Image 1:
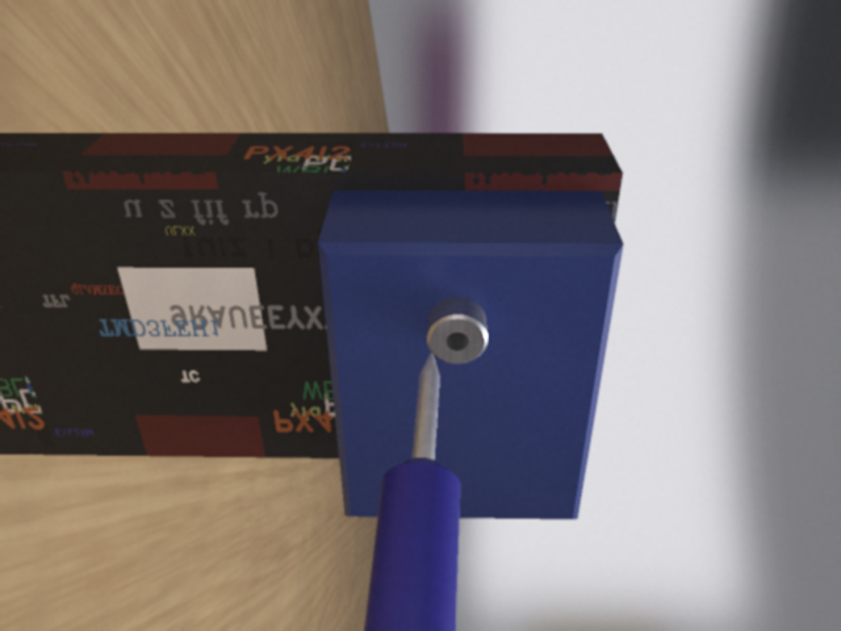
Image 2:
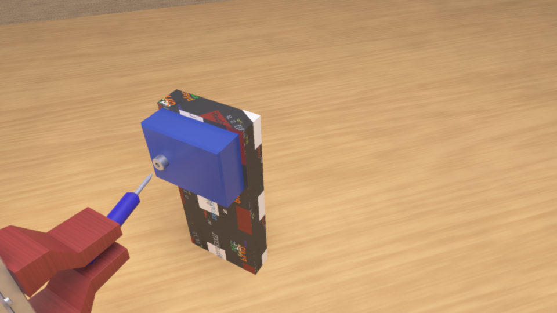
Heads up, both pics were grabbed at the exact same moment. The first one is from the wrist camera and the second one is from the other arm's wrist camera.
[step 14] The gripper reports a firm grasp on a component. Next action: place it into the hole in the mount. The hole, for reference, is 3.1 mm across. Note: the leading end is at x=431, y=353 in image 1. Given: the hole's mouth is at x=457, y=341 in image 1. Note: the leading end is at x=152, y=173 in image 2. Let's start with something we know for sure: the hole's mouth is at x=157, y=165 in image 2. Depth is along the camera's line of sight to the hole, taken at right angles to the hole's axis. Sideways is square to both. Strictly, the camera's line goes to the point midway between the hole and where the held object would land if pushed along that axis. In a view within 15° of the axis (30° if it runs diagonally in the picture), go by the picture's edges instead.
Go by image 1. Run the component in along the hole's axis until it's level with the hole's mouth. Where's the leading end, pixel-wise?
x=431, y=335

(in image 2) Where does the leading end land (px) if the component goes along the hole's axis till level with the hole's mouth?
x=157, y=169

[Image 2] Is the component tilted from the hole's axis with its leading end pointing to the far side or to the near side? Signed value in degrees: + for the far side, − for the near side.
+6

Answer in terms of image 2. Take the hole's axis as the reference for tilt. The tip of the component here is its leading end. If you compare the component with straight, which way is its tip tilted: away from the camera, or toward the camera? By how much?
Away from the camera, 6 degrees

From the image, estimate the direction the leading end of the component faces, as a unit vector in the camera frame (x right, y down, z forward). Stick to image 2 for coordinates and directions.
[0.31, -0.65, 0.70]

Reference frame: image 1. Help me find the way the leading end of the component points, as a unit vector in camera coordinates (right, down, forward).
[0.07, -0.71, 0.70]

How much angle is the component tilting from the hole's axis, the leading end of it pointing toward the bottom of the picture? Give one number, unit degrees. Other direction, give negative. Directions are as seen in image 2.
-10

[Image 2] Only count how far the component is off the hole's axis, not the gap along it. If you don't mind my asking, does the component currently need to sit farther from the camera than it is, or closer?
closer

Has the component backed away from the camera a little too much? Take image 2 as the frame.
Yes

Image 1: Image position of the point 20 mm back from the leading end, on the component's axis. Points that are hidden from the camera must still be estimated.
x=420, y=489

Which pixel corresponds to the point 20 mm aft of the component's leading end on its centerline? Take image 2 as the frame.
x=131, y=198

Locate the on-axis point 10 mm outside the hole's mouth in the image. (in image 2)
x=144, y=175

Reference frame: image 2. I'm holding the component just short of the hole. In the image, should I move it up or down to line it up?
up

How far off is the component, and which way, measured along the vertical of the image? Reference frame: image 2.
1.7 mm toward the bottom
